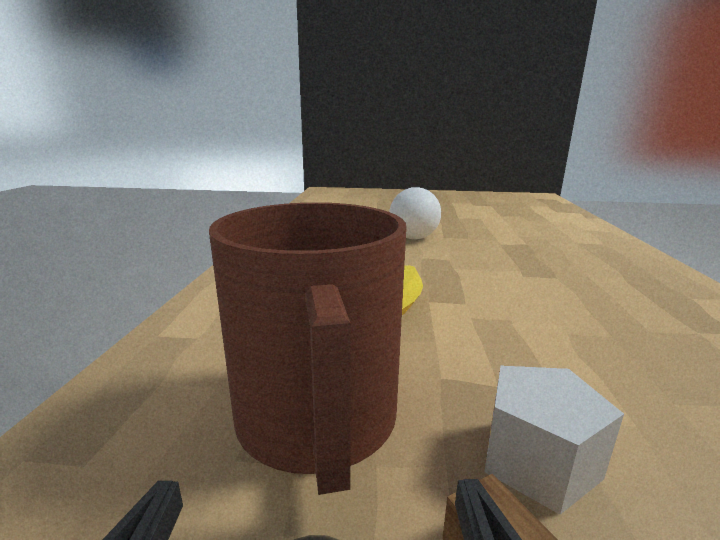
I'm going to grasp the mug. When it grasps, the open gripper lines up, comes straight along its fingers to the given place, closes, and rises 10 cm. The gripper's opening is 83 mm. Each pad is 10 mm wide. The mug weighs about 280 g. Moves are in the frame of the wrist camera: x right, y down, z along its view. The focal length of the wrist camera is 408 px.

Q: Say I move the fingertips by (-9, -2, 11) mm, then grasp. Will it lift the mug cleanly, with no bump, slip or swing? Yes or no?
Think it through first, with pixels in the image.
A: Open fingertips: (168, 468) and (421, 467)
Their height above the table: 43 mm
Way in: clear.
Between the pads: nothing. They close 9 mm short of it.
Answer: No

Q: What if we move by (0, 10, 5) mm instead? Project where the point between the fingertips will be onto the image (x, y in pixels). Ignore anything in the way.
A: (321, 516)

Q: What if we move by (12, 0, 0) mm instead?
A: (358, 492)

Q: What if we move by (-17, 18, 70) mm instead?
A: (298, 449)

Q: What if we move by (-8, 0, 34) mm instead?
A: (308, 444)

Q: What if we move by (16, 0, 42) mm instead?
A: (369, 436)

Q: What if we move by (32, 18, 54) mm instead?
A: (405, 465)
